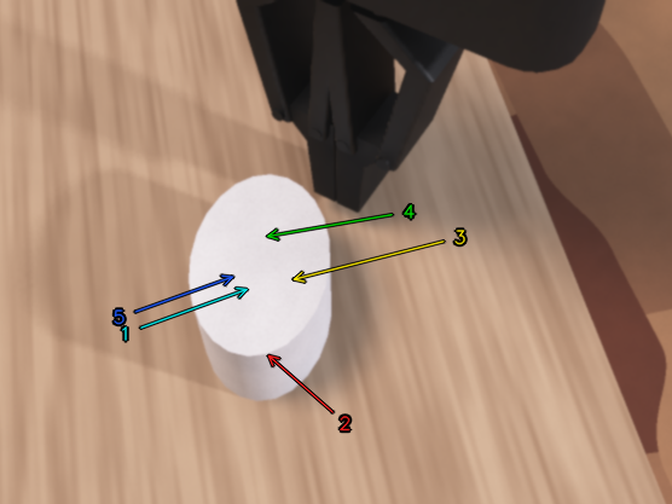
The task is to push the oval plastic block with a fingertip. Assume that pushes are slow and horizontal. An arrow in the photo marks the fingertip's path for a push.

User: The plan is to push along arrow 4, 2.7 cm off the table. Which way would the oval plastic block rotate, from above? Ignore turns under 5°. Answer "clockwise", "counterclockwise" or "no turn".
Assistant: counterclockwise
